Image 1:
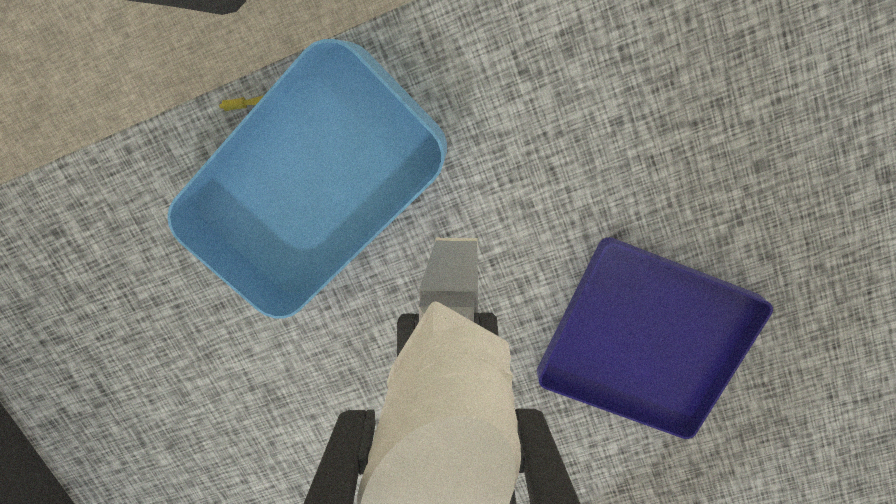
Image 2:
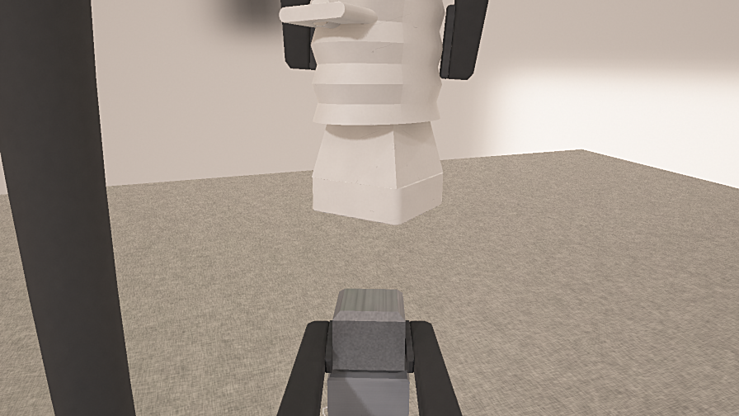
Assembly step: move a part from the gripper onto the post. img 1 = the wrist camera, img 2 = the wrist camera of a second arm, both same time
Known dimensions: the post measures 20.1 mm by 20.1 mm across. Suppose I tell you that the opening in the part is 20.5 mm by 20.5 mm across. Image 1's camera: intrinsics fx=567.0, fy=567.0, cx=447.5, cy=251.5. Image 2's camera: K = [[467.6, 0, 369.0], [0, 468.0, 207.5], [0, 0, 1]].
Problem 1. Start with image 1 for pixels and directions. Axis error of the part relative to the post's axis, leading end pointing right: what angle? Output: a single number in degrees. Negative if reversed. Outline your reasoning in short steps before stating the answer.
Leading end at (449, 356)
50 mm back along its center line: (440, 451)
If it were straight, that would be at (440, 444)
The difference has a component of 1.0 px right
At about 4.36 px/mm, that's 1.0 / 4.36 = 0.2 mm
Its tail end leans asin(0.2 / 50) = 0° that way
Answer: 0
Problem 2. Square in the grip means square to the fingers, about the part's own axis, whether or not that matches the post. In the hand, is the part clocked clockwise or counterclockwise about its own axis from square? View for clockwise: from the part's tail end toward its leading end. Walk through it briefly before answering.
Across its leading end, its midline runs from (410, 335) to (487, 378)
Square in the fingers, that would run from (405, 356) to (494, 357)
So it's rolled about 31° clockwise
Answer: Clockwise
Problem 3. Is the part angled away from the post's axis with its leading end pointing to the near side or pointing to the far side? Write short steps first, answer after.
Leading end at (449, 356)
50 mm back along its center line: (440, 451)
If it were straight, that would be at (440, 444)
The difference has a component of 7.5 px to the far side
At about 3.92 px/mm, that's 7.5 / 3.92 = 1.9 mm
Its tail end leans asin(1.9 / 50) = 2° that way, so its leading end points to the near side
Answer: Near side
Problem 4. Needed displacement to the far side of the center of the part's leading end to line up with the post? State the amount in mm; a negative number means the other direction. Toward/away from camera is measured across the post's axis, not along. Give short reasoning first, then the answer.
Image 1: leading end at (449, 356), post at (446, 335)
Image 2: leading end at (379, 206), post at (369, 299)
Let g be the gap along the axis, d the offset away from image 1's camera, and s the offset to the right in image 1
s ≈ 2.0 mm
In image 1 it looks 6.6 mm out along the axis: 0.36 g + 0.93 d - 0.01 s = 6.6
In image 2 it looks 26.2 mm out along the axis: 0.92 g - 0.4 d - 0.06 s = 26.2
Solving: g = 27.1 mm, d = -3.4 mm
Answer: 3.4
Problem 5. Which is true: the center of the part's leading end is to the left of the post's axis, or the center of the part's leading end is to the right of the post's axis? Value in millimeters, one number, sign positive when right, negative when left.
2.0
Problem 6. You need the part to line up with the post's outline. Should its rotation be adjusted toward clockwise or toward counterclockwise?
It should be adjusted toward counterclockwise.
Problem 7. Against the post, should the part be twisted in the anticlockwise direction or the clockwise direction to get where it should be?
anticlockwise
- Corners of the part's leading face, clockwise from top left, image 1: (433, 298), (511, 343), (464, 411), (389, 369)
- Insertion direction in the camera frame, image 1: [0.05, -0.22, 0.97]
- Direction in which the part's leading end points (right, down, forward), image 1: [0.05, -0.26, 0.97]
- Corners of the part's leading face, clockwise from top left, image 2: (310, 210), (364, 191), (444, 203), (398, 226)
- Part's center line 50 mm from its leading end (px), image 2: (381, 21)
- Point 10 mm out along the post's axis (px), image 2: (370, 267)
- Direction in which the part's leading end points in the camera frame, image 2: [0.00, 0.97, 0.25]
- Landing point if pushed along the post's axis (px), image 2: (378, 295)
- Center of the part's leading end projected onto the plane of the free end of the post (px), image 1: (452, 326)
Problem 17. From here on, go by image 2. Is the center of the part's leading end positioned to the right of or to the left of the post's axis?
Right
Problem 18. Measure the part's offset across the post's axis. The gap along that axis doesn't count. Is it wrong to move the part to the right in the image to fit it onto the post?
Yes
